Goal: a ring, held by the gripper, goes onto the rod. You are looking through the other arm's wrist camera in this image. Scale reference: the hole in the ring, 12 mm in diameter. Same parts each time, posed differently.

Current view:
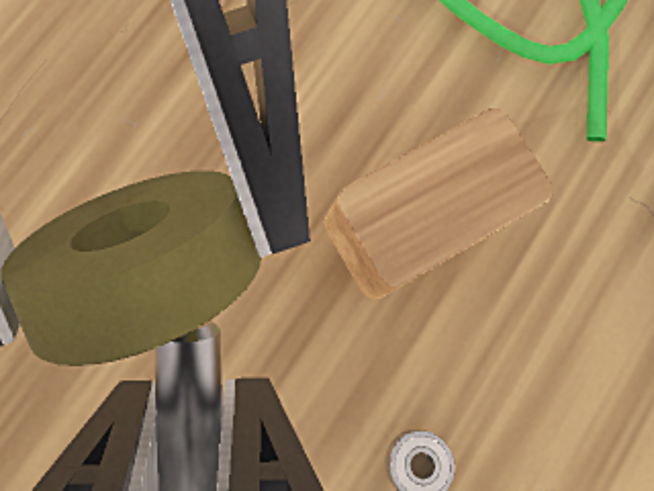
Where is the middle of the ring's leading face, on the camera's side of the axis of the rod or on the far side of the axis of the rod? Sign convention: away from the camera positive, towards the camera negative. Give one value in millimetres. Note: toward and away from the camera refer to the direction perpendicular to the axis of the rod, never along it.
-7.8
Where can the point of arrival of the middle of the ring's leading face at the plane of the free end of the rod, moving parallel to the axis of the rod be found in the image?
(148, 345)

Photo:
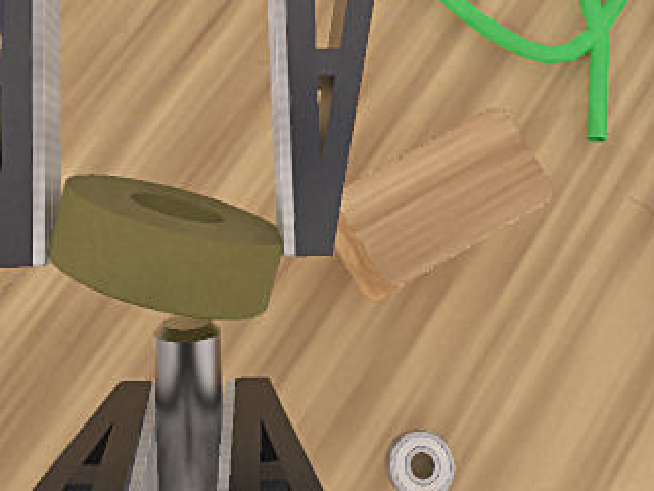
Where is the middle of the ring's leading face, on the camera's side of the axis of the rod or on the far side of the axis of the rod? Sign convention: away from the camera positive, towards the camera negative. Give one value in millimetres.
0.5
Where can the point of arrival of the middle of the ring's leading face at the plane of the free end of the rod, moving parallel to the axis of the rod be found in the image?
(159, 322)

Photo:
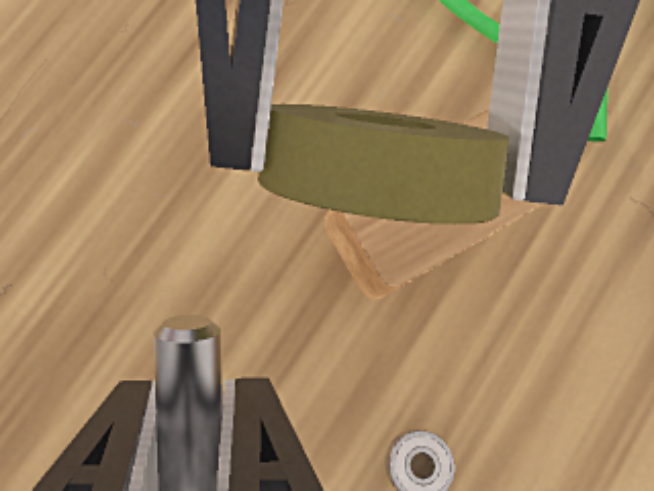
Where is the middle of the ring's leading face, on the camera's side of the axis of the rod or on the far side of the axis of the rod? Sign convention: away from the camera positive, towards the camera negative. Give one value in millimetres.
-5.9
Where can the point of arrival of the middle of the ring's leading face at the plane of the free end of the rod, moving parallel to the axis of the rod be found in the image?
(379, 333)

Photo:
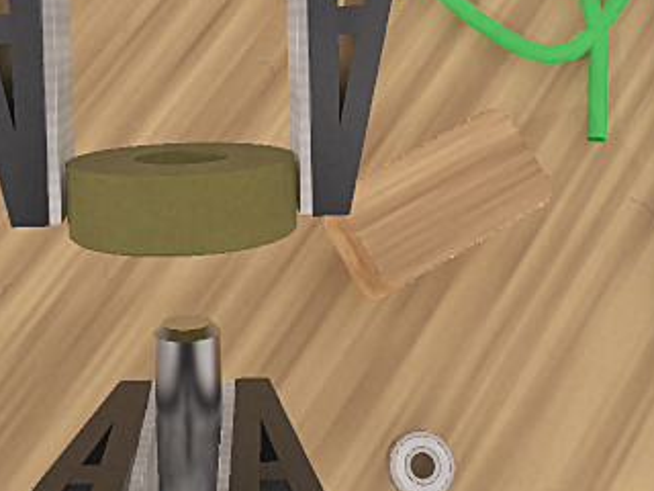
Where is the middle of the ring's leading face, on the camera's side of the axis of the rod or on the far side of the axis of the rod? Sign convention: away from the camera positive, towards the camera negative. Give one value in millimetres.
0.0
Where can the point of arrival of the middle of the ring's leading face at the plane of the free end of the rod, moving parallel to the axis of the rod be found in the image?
(186, 322)

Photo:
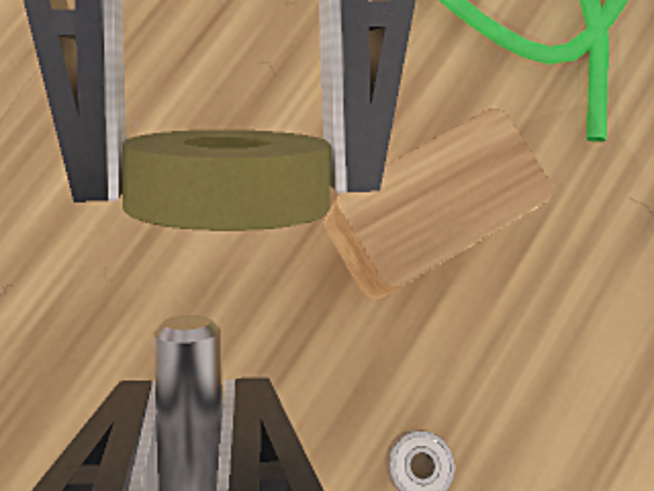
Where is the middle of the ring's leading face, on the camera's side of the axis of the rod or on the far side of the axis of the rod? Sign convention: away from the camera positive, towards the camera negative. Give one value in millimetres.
11.4
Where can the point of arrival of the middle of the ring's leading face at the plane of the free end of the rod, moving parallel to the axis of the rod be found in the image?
(228, 294)

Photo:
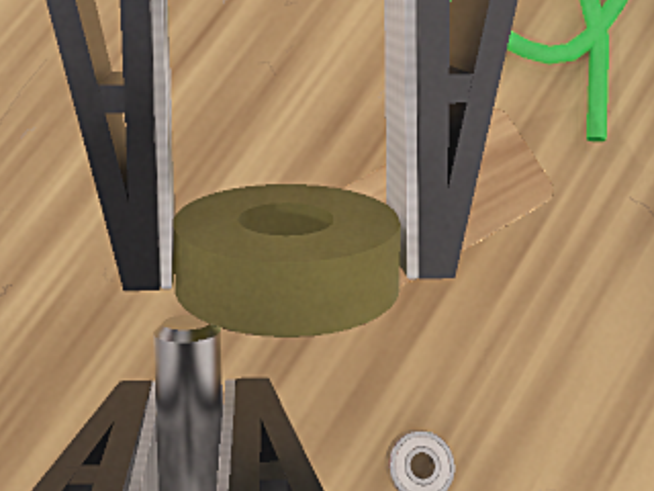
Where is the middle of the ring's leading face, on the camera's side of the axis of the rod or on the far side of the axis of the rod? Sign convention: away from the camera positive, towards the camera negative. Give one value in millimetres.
1.2
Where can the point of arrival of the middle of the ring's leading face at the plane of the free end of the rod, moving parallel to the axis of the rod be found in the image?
(287, 315)
